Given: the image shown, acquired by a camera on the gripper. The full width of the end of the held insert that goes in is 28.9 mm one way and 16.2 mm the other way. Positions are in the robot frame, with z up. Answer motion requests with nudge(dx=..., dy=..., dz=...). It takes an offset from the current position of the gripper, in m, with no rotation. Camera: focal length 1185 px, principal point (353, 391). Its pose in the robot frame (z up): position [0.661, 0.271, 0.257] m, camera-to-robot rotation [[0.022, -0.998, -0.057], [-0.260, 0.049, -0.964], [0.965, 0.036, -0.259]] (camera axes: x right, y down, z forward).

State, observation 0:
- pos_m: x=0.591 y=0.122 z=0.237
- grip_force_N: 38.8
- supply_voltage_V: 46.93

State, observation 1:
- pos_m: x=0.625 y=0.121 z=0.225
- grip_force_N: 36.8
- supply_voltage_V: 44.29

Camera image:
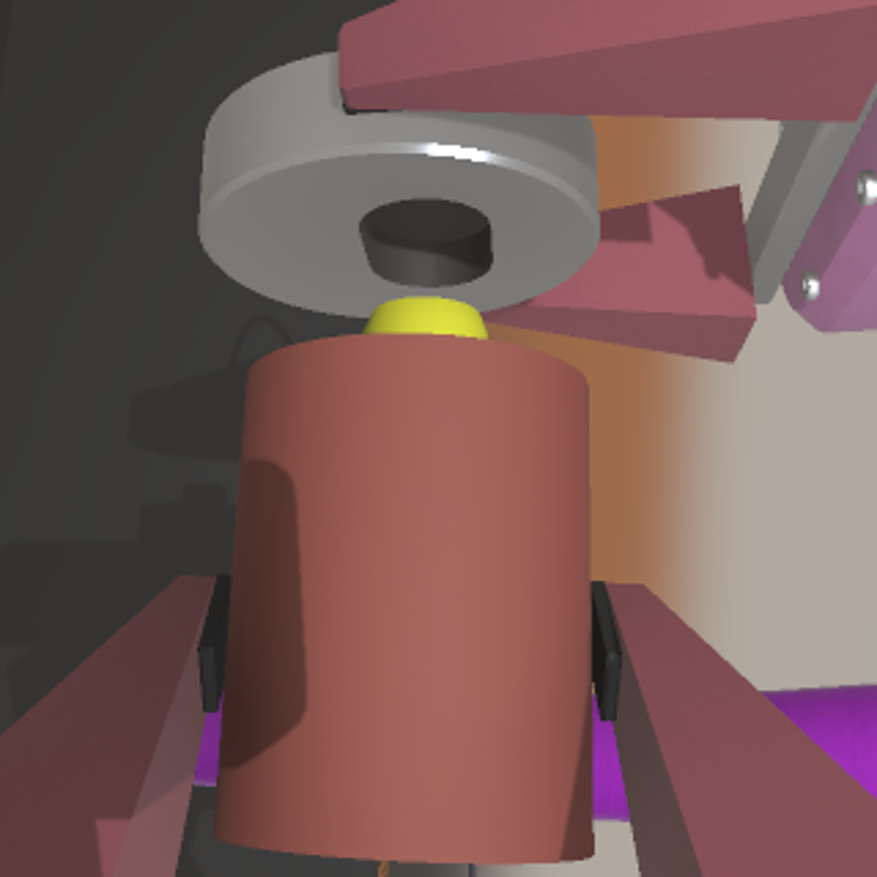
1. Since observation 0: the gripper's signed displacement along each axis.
x=0.034 y=-0.001 z=-0.012

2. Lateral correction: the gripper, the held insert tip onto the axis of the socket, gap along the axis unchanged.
nudge(dx=-0.007, dy=-0.017, dz=-0.002)

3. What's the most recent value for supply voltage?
44.29 V
